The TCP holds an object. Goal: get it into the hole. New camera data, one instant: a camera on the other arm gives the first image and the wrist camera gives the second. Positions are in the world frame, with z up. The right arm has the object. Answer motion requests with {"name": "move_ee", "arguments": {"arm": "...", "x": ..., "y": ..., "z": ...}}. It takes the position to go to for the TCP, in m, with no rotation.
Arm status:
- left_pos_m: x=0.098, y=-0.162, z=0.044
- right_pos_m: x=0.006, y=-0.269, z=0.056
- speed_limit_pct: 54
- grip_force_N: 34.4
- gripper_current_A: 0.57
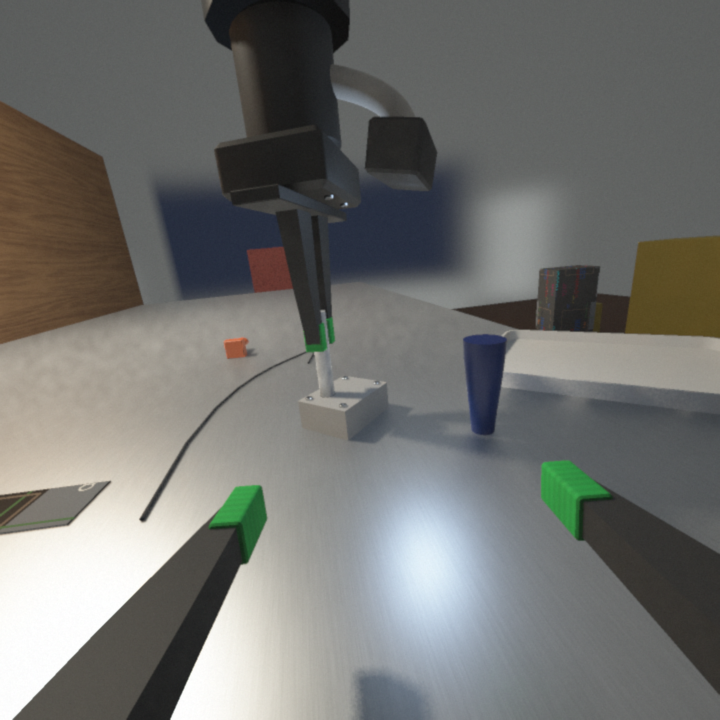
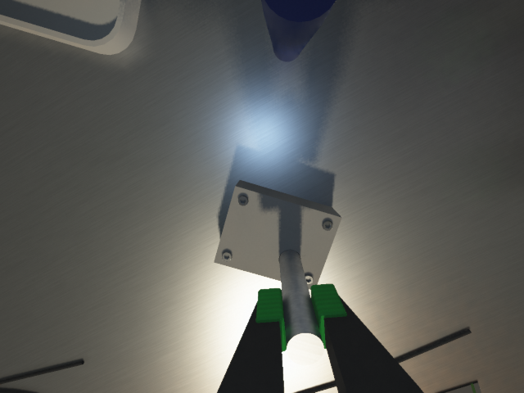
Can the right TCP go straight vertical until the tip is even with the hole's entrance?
{"name": "move_ee", "arguments": {"arm": "right", "x": 0.006, "y": -0.269, "z": 0.056}}
